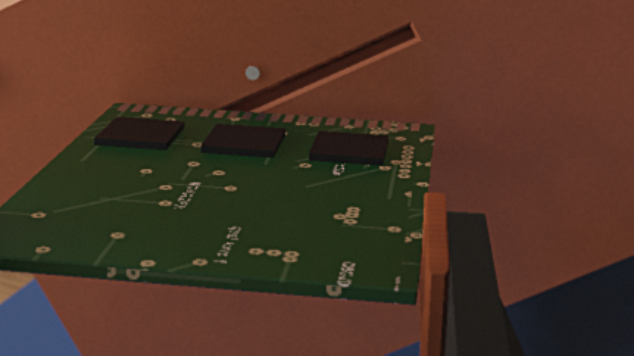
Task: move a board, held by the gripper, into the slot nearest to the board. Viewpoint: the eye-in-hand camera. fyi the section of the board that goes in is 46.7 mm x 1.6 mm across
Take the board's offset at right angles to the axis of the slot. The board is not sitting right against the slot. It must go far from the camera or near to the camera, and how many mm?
Near to the camera, by 2 mm.

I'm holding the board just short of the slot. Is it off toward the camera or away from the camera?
It's off away from the camera.

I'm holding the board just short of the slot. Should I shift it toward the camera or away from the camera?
I should shift it toward the camera.

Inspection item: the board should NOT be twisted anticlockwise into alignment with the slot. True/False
False

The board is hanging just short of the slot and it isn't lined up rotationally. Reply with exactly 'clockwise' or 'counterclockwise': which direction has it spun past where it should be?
clockwise

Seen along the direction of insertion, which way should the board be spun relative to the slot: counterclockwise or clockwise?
It should be spun counterclockwise.

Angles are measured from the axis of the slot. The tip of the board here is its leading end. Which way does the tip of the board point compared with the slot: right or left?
Right

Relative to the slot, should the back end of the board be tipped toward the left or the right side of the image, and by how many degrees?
Toward the right side, 4 degrees

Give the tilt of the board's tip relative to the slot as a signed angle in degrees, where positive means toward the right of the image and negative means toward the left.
+4°

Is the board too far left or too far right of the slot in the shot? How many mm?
Right, 2 mm

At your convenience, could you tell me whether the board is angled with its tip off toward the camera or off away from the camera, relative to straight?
Away

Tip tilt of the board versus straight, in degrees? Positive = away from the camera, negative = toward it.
+4°
